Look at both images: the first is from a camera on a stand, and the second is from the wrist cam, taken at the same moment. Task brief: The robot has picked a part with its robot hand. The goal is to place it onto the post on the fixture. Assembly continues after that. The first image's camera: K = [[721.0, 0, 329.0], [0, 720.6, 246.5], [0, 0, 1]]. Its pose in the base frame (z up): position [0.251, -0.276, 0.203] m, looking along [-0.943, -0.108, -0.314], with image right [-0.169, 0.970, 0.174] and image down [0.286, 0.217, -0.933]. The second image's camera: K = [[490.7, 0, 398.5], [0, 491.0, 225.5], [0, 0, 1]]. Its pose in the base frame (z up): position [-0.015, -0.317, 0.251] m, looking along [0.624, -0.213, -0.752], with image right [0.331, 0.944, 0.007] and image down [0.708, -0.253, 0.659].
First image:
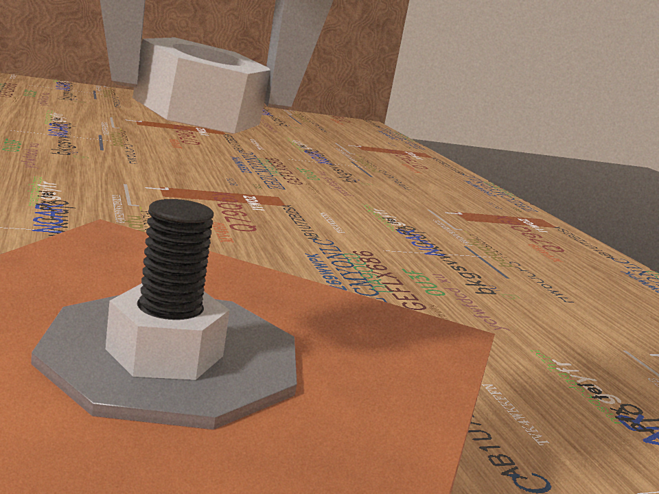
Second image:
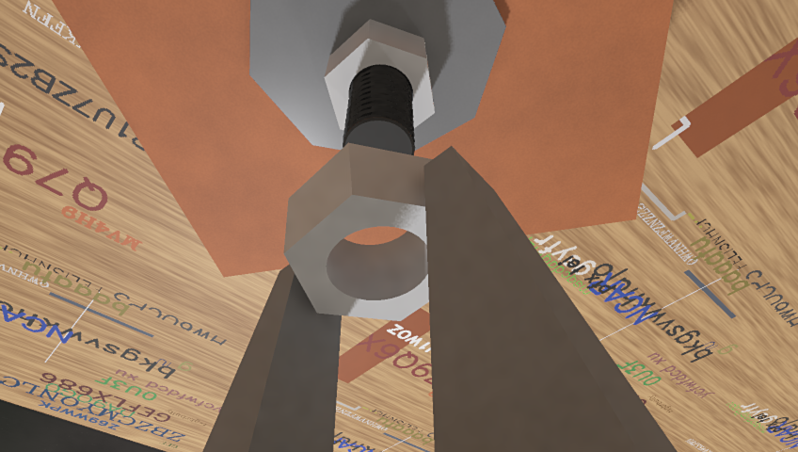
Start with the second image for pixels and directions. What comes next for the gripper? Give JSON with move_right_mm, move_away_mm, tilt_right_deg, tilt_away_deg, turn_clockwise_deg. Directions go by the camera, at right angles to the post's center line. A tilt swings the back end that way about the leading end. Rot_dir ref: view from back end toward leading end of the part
{"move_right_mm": 0.7, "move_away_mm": 2.5, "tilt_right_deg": -6, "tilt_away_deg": 0, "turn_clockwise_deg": 0}
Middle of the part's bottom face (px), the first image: [197, 112]
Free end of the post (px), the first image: [182, 208]
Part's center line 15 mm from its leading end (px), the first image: [207, 61]
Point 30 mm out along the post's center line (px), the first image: [193, 108]
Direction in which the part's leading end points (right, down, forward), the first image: [-0.26, 0.89, 0.36]
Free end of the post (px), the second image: [378, 150]
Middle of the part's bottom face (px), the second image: [372, 210]
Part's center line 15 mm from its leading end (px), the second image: [378, 258]
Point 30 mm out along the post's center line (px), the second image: [375, 223]
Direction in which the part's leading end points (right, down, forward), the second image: [-0.12, -0.66, 0.75]
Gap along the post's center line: 28.6 mm
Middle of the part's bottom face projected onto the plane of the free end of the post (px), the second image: [376, 142]
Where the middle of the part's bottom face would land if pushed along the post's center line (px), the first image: [186, 206]
